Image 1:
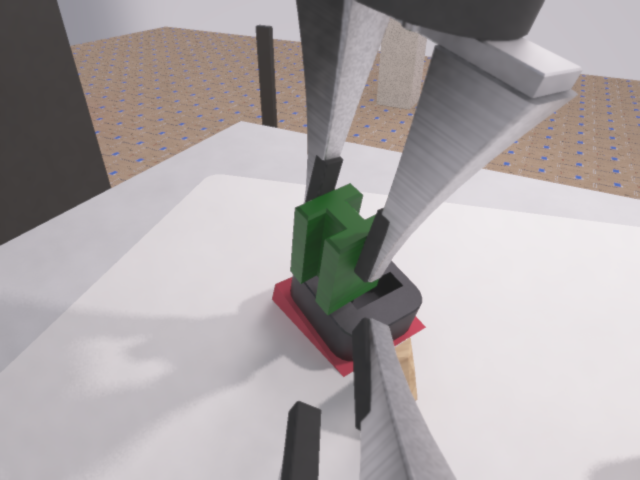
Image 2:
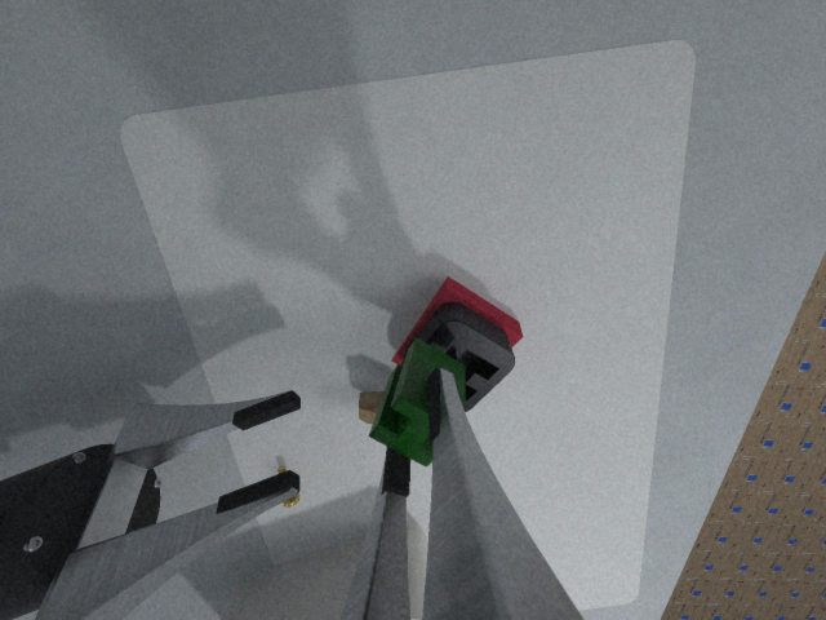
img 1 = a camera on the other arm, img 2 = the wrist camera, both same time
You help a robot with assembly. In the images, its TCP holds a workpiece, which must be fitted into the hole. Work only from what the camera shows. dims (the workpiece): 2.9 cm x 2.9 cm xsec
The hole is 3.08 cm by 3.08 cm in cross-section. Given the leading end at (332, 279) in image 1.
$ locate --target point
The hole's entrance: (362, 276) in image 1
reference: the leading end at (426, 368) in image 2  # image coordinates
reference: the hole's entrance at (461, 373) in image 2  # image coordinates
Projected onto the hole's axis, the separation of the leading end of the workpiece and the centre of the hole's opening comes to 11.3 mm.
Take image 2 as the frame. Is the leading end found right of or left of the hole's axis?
Left

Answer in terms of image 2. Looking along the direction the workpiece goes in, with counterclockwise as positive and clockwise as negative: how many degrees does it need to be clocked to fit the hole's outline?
-3°

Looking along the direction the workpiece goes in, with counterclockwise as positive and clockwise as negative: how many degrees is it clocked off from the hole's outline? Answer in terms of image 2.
3°

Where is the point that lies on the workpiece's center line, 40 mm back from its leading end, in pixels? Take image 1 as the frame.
(344, 220)

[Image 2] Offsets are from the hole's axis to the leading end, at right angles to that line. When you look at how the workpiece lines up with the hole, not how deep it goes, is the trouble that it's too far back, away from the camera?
No

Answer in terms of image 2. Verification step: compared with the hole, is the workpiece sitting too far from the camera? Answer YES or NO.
NO

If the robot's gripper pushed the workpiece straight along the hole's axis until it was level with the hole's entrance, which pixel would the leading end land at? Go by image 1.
(329, 294)

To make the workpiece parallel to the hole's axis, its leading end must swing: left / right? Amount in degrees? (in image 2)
Left, 3°

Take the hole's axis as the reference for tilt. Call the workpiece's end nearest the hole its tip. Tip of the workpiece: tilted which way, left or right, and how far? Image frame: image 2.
3° to the right

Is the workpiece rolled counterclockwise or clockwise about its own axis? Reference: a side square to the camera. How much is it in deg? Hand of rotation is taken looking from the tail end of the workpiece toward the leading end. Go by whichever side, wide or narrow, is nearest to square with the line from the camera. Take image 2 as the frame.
Clockwise, 22°

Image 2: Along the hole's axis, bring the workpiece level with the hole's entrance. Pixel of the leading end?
(427, 356)

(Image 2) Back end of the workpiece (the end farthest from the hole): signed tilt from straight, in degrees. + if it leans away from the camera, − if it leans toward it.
-2°

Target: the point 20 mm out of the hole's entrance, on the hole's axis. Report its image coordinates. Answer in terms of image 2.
(463, 398)

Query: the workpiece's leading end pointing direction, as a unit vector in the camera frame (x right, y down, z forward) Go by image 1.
[-0.10, 0.66, 0.74]

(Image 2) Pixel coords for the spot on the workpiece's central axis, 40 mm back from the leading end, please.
(415, 427)

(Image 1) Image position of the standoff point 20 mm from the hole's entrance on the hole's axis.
(371, 249)
